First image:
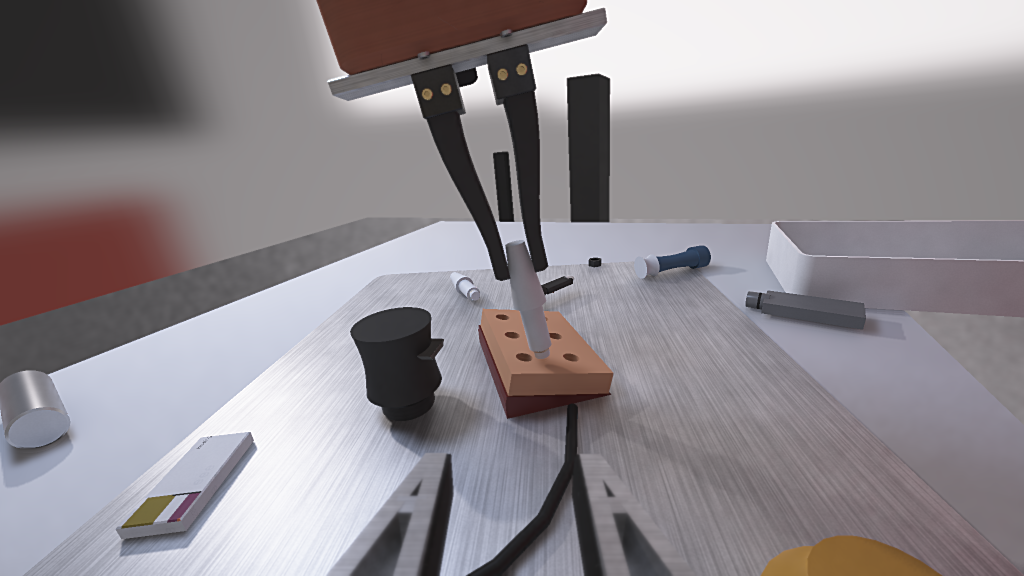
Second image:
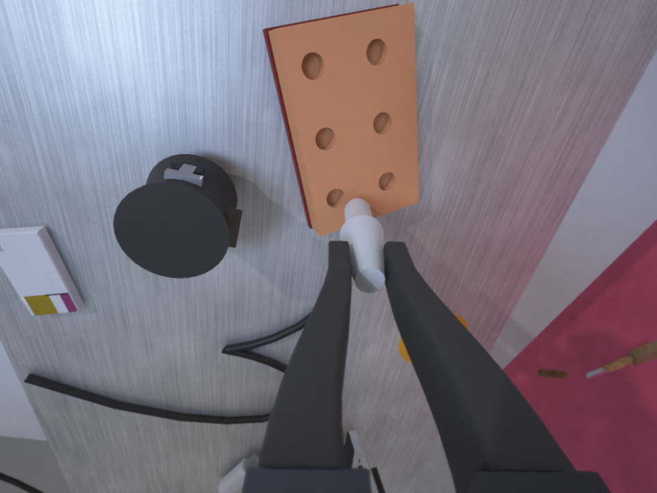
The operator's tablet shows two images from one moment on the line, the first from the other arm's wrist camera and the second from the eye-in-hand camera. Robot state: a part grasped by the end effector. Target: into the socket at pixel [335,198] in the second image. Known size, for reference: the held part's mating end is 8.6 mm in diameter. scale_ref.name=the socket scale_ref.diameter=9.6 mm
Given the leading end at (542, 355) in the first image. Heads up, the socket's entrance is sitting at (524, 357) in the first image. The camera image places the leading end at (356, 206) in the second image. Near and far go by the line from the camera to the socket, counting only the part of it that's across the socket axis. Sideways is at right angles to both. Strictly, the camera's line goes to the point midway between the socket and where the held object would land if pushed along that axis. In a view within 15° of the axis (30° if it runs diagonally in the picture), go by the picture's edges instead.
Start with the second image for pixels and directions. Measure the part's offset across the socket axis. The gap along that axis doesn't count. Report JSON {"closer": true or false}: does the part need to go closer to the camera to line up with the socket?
{"closer": true}
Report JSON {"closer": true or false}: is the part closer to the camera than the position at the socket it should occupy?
{"closer": false}
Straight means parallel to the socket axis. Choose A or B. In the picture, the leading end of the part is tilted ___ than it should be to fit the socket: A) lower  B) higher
B
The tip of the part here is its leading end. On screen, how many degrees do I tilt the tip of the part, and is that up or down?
15°, down
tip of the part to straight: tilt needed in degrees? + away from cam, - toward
-16°
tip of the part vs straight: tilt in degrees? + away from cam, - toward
+16°
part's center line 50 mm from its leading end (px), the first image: (521, 270)
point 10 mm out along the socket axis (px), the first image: (526, 341)
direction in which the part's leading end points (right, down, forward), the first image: [0.24, 0.91, 0.34]
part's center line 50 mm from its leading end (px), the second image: (365, 257)
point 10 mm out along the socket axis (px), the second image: (343, 205)
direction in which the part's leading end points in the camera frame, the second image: [0.00, -0.49, 0.87]
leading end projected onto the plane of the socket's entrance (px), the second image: (352, 203)
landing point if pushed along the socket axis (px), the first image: (541, 362)
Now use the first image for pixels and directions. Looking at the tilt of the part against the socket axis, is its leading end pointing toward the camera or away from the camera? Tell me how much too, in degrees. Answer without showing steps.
away, 4°
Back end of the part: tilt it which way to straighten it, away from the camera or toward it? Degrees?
Away from the camera, 4°
